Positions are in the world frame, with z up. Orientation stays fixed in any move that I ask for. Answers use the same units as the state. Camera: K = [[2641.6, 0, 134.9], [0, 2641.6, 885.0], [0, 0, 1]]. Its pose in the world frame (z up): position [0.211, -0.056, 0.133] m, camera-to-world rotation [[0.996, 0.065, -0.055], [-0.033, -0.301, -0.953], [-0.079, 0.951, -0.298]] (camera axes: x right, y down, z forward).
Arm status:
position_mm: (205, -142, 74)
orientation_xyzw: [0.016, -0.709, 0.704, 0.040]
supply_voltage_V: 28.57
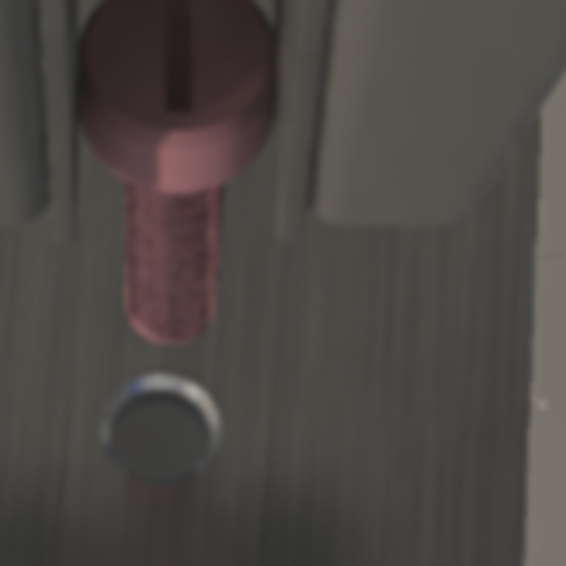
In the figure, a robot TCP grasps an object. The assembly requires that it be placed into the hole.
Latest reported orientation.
[0.016, -0.709, 0.704, 0.040]
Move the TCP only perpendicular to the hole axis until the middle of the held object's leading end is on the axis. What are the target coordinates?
(205, -142, 76)
